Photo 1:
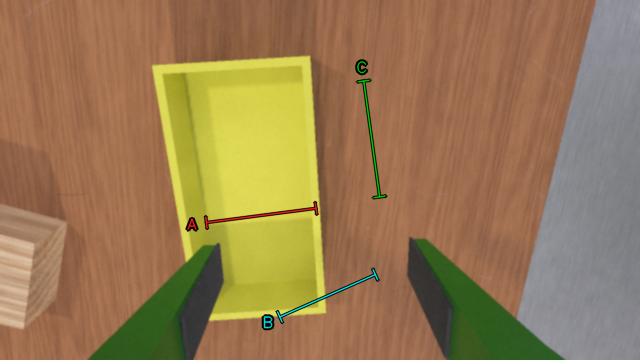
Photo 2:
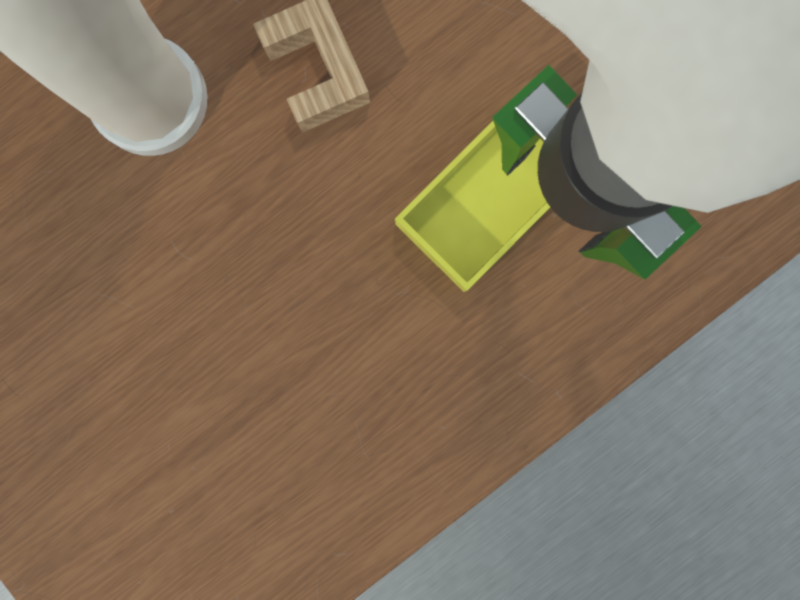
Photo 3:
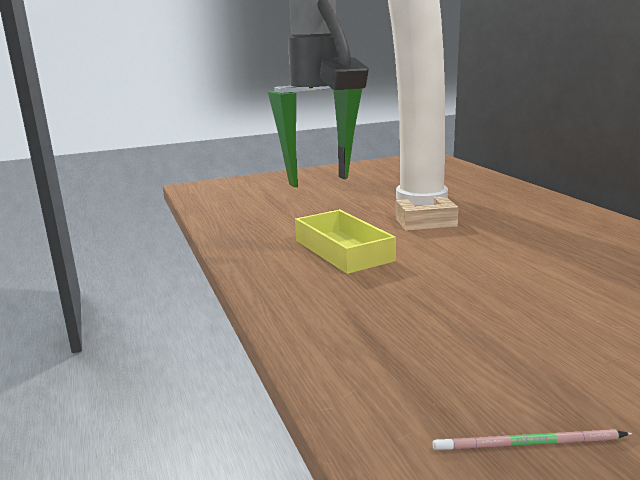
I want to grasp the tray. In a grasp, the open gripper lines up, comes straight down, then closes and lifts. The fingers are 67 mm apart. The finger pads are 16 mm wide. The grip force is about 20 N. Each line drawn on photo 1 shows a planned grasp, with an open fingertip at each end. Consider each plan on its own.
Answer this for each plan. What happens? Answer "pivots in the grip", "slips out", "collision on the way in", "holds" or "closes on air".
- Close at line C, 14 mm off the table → closes on air
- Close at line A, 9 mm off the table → collision on the way in
